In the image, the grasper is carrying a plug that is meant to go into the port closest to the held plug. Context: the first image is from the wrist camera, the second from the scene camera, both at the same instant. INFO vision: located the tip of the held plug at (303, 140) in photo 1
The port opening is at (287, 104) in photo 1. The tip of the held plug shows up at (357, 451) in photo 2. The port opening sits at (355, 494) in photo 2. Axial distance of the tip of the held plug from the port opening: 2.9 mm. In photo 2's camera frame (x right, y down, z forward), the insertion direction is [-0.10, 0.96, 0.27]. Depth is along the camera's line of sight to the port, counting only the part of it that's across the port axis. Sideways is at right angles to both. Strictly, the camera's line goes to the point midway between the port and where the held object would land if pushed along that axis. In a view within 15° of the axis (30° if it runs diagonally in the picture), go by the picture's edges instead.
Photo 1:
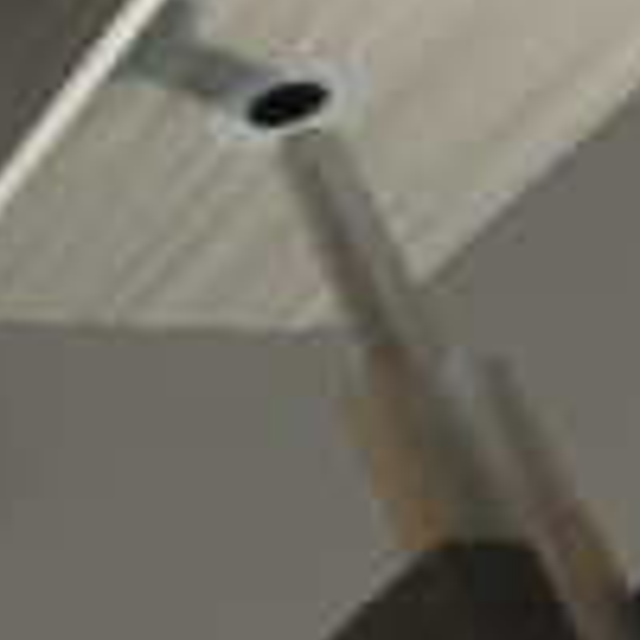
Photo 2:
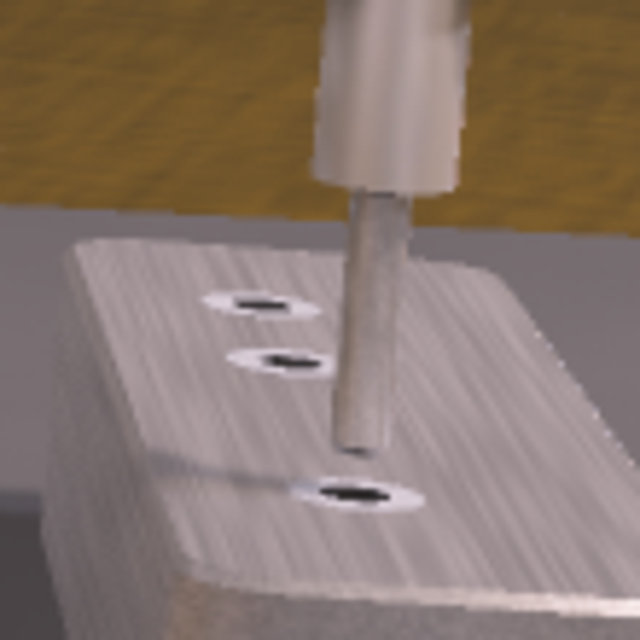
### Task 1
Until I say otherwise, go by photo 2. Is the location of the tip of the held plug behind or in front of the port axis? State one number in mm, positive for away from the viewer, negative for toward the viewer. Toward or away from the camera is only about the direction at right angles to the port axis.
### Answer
0
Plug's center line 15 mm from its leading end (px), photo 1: (401, 349)
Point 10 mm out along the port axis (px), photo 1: (349, 236)
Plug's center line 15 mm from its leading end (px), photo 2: (378, 226)
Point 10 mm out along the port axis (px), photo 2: (368, 345)
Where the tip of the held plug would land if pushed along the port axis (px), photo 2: (353, 494)
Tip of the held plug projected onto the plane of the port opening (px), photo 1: (286, 104)
